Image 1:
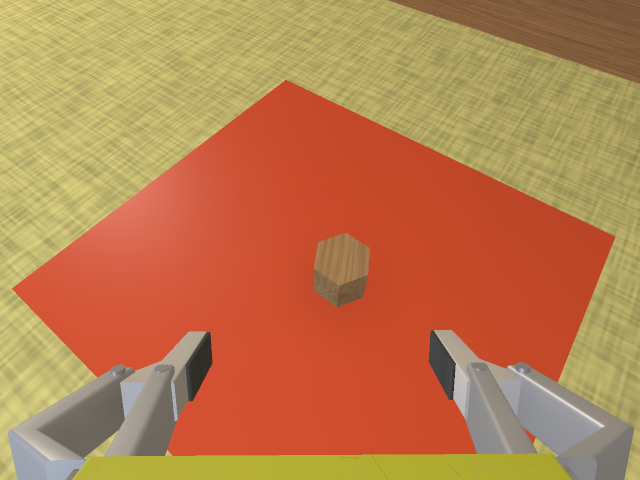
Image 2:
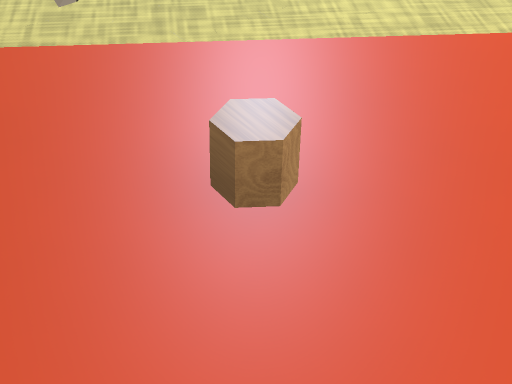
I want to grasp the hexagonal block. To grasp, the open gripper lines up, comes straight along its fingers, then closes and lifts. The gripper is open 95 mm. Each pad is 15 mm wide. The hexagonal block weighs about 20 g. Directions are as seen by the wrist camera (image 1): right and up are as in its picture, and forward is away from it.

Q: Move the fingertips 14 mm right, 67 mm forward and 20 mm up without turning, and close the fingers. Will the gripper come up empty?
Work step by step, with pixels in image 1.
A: Open fingertips: (265, 284) and (420, 283)
Their height above the table: 31 mm
Way in: clear.
The fingers overlap it by 4 mm from their tips.
They meet a corner or a slope.
That's too steep for friction to hold.
Answer: Yes
